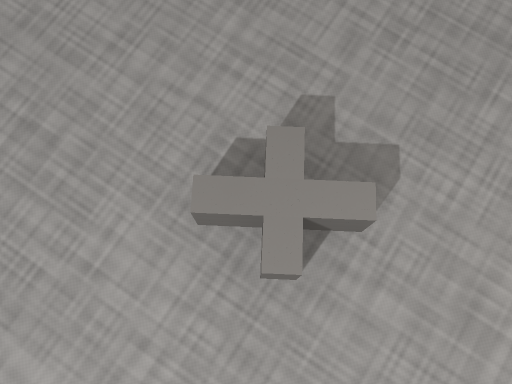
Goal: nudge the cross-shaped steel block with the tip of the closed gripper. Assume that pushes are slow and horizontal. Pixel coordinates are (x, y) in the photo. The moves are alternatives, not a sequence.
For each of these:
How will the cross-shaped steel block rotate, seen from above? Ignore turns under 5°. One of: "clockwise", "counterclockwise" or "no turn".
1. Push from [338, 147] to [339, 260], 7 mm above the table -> clockwise
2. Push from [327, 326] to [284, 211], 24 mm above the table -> clockwise
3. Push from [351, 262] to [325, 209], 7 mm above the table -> counterclockwise
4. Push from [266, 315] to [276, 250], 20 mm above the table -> no turn
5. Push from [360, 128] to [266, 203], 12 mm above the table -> counterclockwise
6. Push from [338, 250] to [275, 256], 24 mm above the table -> clockwise
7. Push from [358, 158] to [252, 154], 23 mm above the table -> counterclockwise
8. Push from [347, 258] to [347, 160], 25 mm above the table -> counterclockwise
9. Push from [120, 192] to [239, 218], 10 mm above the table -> counterclockwise
